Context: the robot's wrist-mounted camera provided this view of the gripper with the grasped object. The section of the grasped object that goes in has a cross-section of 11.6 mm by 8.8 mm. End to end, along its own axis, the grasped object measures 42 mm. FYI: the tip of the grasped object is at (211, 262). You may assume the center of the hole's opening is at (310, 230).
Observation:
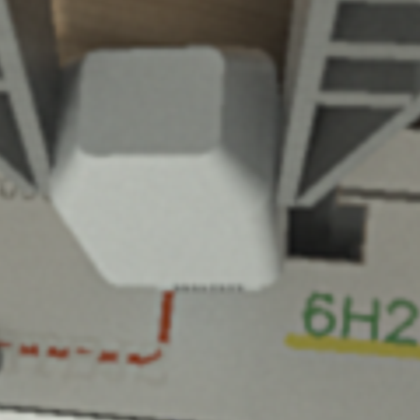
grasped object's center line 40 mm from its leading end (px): (154, 114)
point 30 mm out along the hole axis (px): (343, 84)
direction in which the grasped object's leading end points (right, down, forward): [0.19, 0.11, 0.98]
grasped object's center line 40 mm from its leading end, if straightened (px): (222, 58)
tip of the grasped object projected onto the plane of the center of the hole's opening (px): (211, 266)

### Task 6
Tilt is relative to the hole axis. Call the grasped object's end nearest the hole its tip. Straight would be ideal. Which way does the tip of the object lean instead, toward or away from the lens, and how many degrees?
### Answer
Away from the lens, 8°

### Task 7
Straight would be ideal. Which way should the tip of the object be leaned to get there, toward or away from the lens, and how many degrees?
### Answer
Toward the lens, 8°

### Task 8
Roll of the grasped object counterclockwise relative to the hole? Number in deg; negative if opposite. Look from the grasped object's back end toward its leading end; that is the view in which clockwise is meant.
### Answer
2

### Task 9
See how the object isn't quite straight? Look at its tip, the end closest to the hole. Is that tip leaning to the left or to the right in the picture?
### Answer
Right

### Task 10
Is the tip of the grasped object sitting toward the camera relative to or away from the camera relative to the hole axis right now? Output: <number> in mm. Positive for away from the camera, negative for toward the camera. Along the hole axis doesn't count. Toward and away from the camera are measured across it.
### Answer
-5.8
